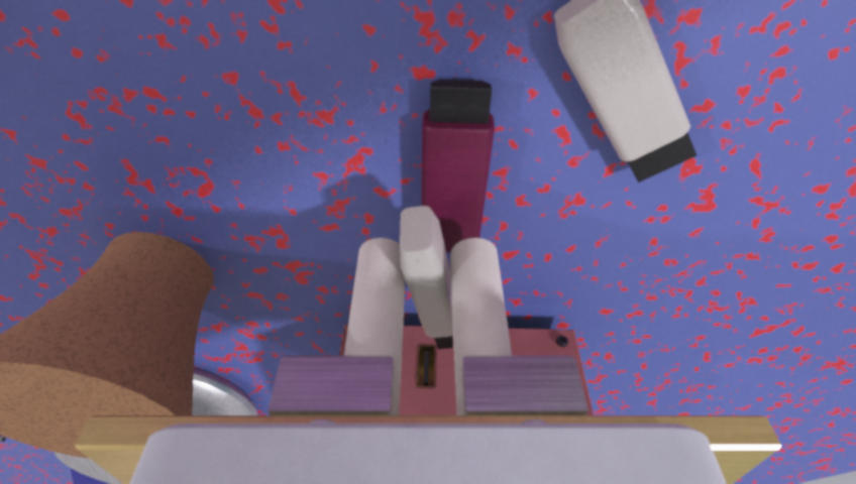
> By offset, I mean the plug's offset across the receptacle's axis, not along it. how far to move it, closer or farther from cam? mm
closer, 2 mm

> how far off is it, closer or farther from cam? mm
farther, 2 mm

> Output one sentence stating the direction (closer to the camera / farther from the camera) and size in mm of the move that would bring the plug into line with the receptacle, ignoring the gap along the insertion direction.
Move it 2 mm closer to the camera.

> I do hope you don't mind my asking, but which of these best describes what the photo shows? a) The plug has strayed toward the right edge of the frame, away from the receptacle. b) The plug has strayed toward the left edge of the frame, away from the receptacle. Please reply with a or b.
a

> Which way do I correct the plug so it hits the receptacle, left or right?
left

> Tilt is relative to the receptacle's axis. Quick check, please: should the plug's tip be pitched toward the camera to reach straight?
Yes

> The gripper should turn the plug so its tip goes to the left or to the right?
So the tip goes to the left.

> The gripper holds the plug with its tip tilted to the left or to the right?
The tip is tilted to the right.

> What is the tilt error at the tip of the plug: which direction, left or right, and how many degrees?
Right, 9°
